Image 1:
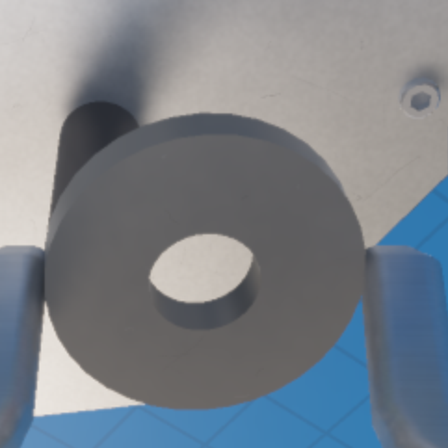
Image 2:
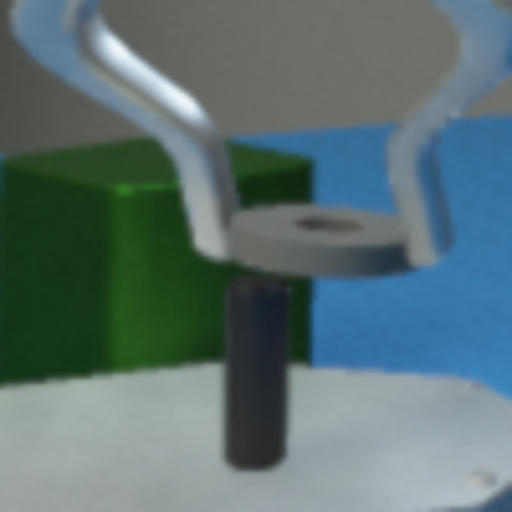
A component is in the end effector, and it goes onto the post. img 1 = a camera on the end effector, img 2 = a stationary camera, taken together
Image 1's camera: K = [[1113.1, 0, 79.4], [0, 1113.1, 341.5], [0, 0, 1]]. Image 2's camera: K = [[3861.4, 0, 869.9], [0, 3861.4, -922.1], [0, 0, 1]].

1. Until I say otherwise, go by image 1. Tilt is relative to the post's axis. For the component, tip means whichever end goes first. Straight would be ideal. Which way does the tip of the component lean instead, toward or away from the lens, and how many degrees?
Away from the lens, 2°
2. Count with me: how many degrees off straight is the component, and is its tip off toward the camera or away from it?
2 degrees, away from the camera.
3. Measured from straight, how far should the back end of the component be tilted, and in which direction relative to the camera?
2°, away from the camera
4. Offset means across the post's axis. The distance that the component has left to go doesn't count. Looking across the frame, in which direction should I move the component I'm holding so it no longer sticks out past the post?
To the left.
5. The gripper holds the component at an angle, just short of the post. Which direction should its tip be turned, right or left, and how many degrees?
Right, 4 degrees
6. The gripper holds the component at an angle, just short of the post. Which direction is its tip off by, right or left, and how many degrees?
Left, 4 degrees
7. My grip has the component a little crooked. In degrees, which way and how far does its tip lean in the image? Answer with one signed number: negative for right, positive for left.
4°
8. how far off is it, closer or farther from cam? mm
closer, 2.5 mm
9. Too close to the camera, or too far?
Too close.
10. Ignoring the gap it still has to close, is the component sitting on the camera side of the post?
Yes
